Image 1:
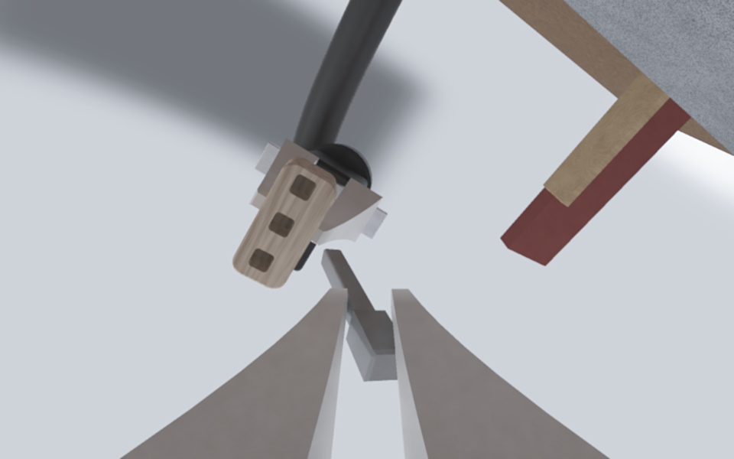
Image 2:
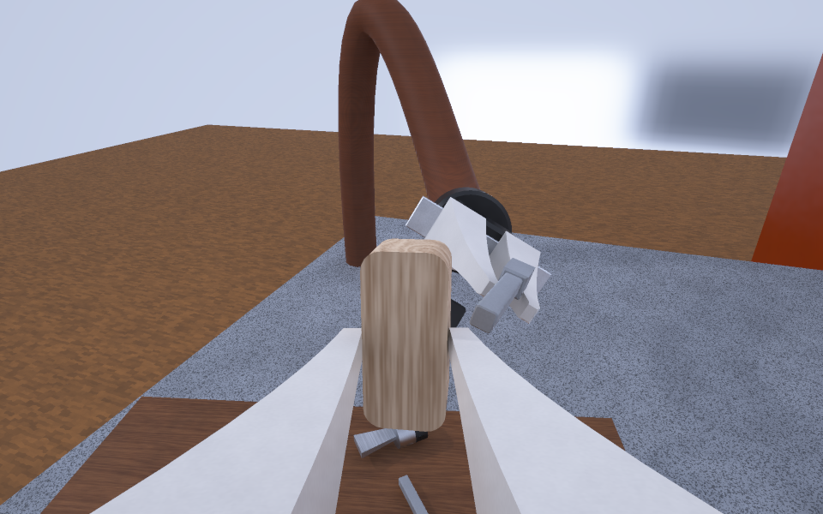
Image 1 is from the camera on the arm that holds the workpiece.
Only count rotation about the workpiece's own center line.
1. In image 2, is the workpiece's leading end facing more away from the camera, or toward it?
Toward

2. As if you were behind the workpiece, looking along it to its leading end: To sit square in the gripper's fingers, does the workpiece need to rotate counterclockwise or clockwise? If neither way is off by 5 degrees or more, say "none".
Counterclockwise
